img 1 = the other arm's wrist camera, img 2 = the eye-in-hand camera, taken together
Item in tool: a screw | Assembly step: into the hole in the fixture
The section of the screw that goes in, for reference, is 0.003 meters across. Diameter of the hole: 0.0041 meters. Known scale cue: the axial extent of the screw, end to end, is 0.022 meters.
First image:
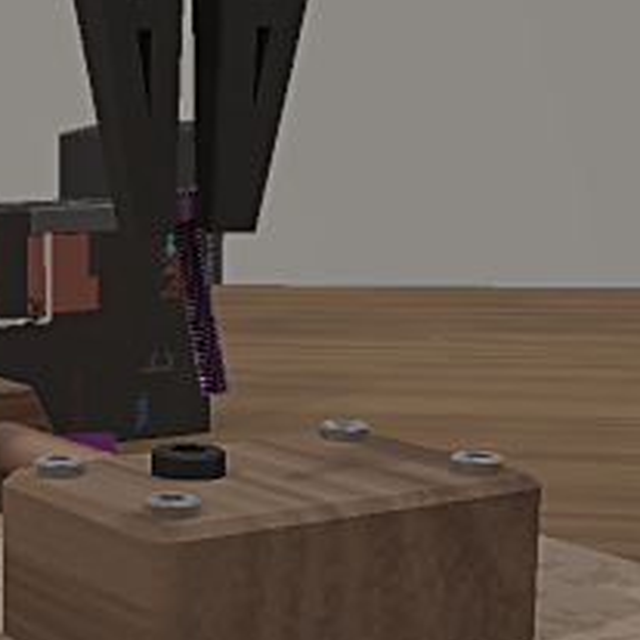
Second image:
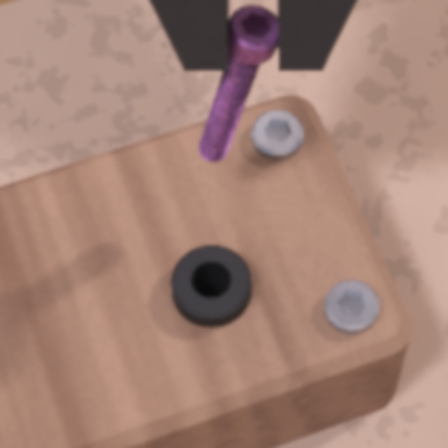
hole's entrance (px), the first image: (188, 449)
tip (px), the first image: (215, 392)
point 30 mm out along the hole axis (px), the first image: (192, 179)
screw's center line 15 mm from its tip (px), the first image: (189, 254)
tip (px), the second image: (212, 149)
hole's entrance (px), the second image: (211, 279)
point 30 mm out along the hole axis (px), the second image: (201, 131)
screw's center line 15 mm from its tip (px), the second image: (241, 67)
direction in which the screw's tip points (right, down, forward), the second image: [-0.20, 0.43, 0.88]
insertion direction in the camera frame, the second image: [0.00, 0.42, 0.91]
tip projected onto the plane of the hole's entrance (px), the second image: (214, 188)
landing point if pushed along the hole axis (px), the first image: (214, 469)

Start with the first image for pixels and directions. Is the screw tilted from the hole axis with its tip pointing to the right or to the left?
right

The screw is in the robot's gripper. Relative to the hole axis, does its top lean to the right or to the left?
left

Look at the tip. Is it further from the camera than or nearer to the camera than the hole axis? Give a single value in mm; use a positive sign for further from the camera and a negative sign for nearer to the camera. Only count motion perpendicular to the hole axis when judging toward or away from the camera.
-10

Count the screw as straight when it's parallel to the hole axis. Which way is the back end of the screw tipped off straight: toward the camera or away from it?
The back end is tipped toward the camera.

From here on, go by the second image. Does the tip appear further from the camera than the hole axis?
yes

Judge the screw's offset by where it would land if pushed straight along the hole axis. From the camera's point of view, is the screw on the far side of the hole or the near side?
The far side

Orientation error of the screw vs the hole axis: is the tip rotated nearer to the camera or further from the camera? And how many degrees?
0.2° nearer
